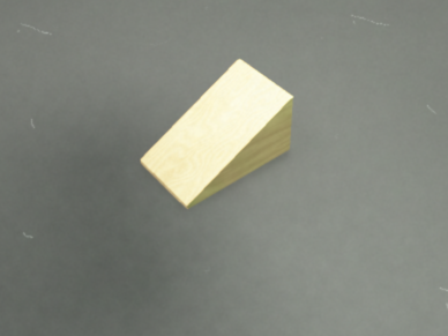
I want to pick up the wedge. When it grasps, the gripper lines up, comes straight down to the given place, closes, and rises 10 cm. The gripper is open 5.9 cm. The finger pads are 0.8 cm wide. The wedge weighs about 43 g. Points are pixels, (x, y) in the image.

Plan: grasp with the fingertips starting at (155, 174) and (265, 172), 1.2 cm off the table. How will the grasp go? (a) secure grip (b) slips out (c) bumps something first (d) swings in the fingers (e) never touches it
b
